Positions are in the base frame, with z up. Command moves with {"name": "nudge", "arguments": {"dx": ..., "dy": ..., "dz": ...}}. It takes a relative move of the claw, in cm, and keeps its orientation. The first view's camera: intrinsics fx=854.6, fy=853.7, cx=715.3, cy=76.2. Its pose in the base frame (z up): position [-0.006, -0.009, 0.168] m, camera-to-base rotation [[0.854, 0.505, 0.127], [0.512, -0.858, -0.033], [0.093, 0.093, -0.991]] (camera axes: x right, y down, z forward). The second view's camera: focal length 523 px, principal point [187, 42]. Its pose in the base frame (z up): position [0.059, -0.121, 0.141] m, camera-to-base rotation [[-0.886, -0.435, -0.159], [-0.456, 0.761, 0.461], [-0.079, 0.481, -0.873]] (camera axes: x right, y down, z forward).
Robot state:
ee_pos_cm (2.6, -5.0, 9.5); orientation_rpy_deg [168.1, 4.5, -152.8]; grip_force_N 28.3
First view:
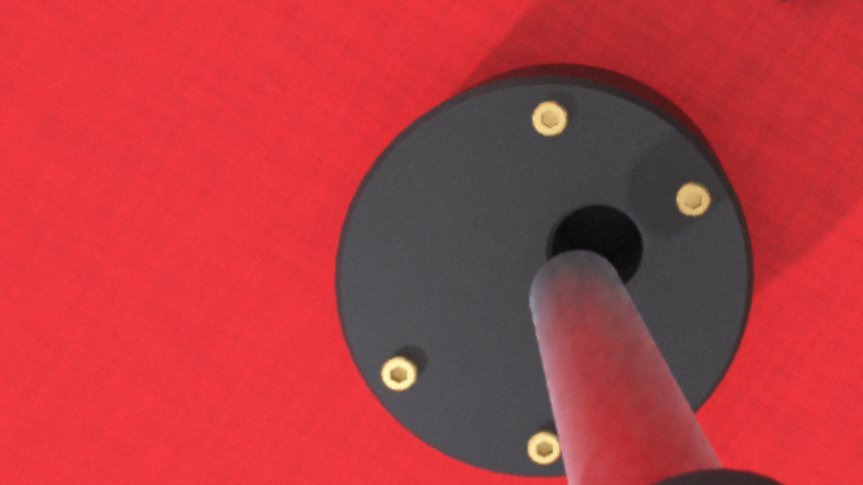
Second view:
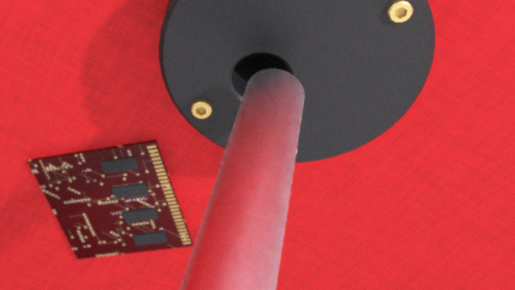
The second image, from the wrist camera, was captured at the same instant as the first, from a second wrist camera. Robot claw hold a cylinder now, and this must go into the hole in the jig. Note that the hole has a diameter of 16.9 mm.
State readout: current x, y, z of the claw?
(2.6, -5.0, 9.5)
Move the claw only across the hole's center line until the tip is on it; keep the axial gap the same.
{"name": "nudge", "arguments": {"dx": 0.1, "dy": 0.5, "dz": 0.0}}
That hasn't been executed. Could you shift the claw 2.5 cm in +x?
{"name": "nudge", "arguments": {"dx": 2.5, "dy": 0.0, "dz": 0.0}}
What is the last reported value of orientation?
[168.1, 4.5, -152.8]
